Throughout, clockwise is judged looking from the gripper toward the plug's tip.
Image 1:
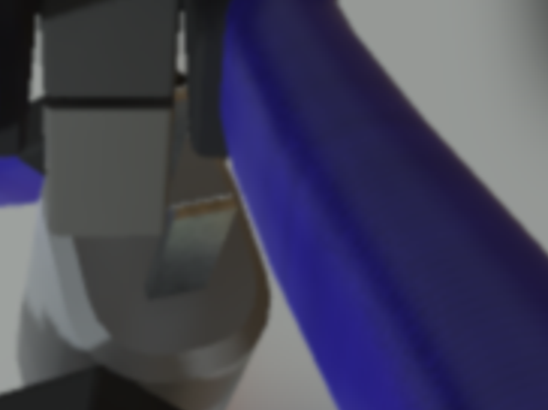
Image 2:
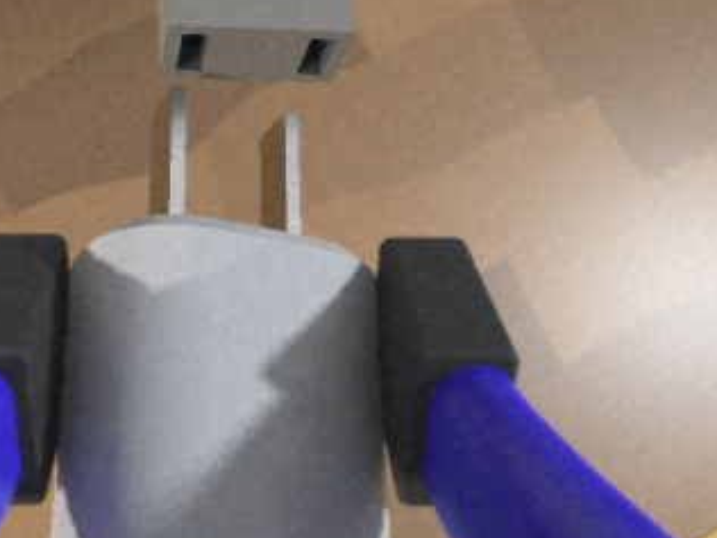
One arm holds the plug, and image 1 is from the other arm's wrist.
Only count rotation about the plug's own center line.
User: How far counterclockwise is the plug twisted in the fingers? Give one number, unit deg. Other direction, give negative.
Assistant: -23
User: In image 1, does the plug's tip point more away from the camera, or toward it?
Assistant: toward
